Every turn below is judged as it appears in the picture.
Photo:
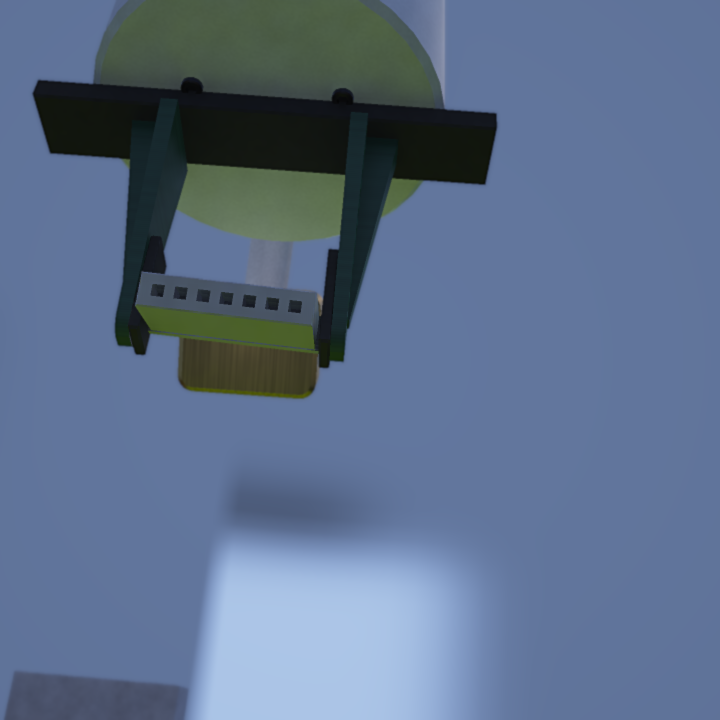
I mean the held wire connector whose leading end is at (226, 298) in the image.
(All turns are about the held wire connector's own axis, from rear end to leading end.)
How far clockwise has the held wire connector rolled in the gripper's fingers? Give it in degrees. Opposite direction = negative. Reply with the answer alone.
2.8

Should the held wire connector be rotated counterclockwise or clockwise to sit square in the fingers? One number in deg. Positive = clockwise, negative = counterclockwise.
-2.8
